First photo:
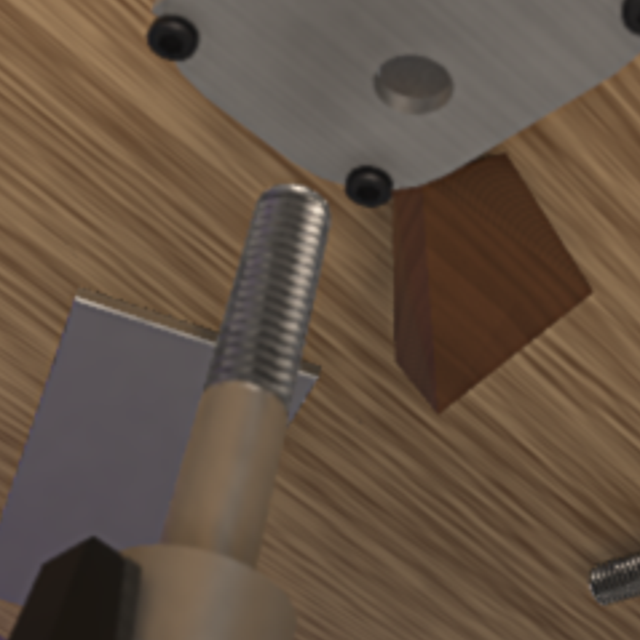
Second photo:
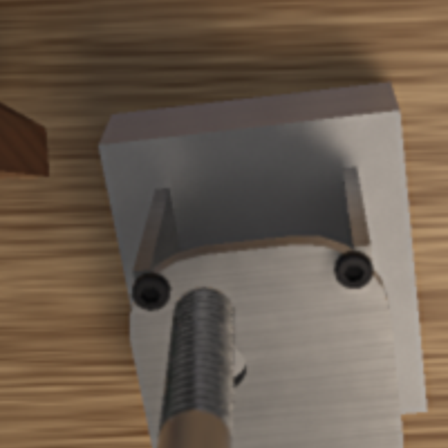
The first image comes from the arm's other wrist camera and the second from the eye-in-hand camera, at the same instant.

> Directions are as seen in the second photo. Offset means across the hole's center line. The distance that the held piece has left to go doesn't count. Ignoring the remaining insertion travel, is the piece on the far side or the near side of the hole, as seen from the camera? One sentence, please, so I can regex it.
It is on the near side.

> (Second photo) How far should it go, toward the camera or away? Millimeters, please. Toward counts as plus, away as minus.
-18.6 mm

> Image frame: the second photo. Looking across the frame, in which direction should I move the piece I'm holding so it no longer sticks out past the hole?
To the right.

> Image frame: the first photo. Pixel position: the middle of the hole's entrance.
[413, 85]

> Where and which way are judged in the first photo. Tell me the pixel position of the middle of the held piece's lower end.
[294, 209]

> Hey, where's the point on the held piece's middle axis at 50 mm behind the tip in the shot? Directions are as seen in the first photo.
[195, 604]

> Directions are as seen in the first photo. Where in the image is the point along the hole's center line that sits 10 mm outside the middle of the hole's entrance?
[406, 141]

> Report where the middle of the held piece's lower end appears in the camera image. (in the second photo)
[203, 312]

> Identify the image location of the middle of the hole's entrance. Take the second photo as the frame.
[217, 367]

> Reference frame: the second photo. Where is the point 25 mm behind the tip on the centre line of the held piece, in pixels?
[196, 418]

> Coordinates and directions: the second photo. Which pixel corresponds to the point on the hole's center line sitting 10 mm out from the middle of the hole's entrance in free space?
[214, 405]

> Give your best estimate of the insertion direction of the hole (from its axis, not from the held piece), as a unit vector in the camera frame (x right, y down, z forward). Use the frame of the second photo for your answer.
[0.00, -0.32, 0.95]

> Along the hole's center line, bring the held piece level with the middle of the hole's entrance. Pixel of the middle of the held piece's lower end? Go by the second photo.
[208, 274]

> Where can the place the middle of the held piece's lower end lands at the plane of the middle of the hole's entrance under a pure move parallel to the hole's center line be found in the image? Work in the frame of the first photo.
[307, 146]
